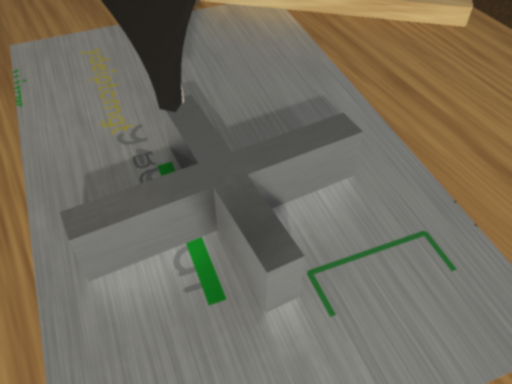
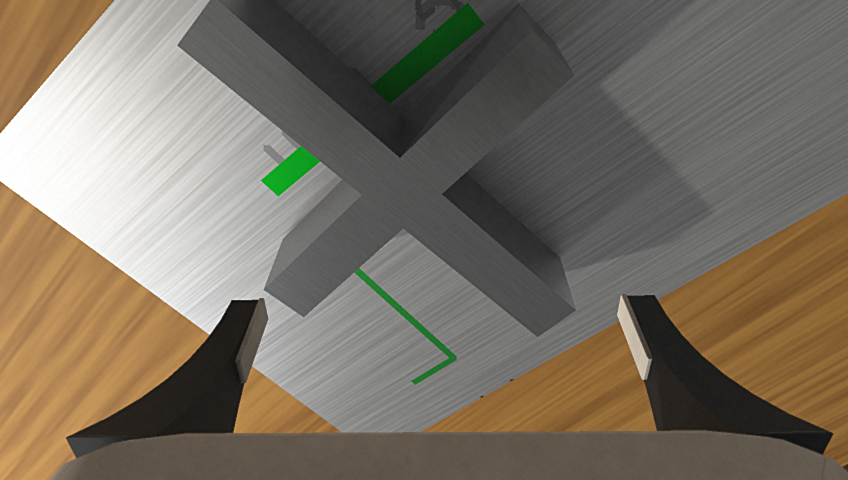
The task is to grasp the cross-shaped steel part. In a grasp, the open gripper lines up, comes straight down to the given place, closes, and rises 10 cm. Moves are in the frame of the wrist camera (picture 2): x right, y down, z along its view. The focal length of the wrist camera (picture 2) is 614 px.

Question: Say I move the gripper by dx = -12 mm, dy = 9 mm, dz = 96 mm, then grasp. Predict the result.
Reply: A finger hits the cross-shaped steel part on the way in.

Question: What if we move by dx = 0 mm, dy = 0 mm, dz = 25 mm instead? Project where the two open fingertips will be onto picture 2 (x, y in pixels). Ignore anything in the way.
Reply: (290, 297) and (589, 294)

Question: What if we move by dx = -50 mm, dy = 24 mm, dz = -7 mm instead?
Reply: (33, 420) and (399, 418)

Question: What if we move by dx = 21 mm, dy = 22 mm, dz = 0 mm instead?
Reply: (354, 403) and (708, 401)

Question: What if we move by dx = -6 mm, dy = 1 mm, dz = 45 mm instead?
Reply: (283, 295) and (550, 292)
